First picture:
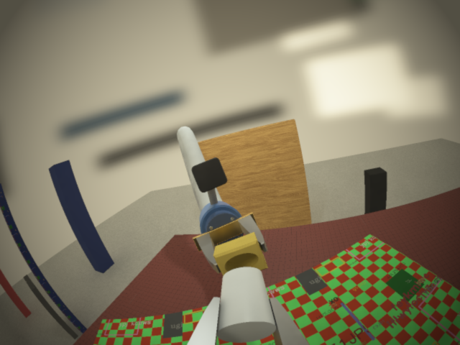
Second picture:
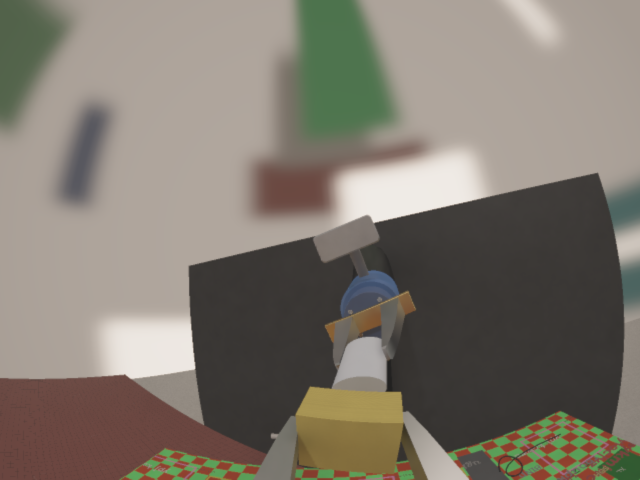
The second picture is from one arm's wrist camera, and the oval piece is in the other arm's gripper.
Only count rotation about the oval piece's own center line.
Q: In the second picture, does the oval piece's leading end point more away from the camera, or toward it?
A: Toward
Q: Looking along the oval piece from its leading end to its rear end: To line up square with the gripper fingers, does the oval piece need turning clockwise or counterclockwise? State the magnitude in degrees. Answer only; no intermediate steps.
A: Counterclockwise, 13°
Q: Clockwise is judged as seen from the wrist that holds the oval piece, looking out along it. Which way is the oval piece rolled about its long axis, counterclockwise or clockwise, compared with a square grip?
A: Counterclockwise
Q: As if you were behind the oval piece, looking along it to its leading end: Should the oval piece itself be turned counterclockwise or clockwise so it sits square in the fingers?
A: Clockwise
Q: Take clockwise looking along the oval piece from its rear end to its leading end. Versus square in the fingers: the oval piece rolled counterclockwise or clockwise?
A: Counterclockwise
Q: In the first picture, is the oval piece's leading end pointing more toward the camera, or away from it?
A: Away
